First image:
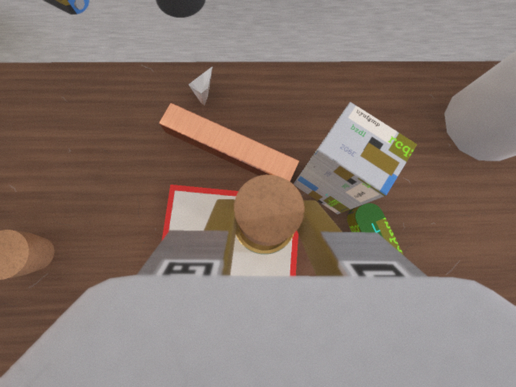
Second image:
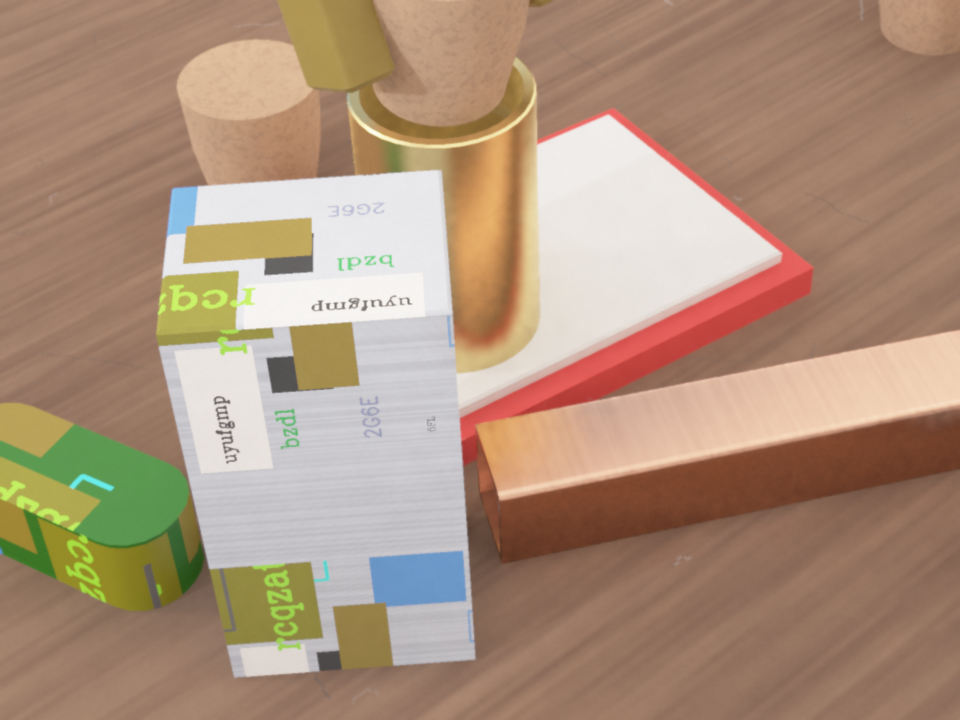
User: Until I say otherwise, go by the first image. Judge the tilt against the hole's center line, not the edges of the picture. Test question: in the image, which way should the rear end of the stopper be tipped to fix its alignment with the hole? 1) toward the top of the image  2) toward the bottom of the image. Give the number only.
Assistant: 2

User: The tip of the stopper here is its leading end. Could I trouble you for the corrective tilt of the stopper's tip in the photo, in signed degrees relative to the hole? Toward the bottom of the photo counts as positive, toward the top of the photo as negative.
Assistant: -7.8°

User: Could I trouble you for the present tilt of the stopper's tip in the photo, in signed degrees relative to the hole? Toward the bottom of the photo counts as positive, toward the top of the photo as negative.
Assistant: +7.8°
